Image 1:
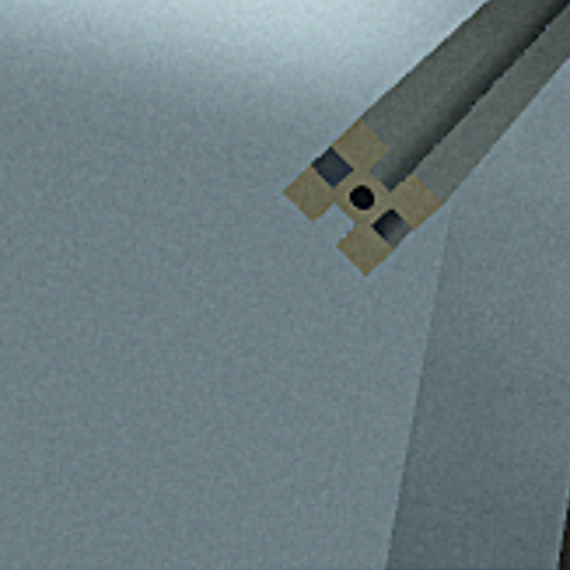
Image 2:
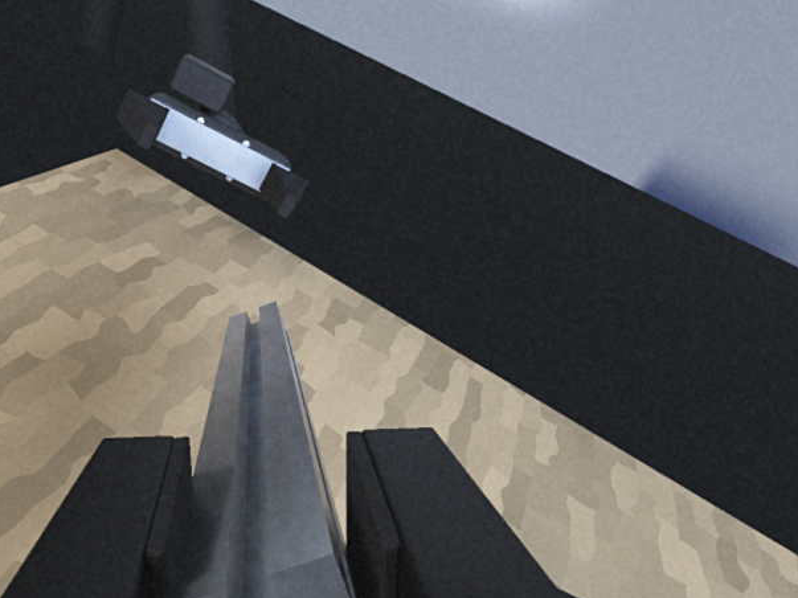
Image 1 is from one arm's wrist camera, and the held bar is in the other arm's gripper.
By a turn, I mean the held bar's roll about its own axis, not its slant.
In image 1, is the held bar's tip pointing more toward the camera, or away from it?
toward
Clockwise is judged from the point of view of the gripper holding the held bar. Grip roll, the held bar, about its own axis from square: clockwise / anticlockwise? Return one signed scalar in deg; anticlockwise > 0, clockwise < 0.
18
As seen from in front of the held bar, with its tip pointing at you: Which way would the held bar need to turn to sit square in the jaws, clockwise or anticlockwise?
anticlockwise
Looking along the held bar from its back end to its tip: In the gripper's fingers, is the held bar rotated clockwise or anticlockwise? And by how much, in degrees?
anticlockwise, 18°
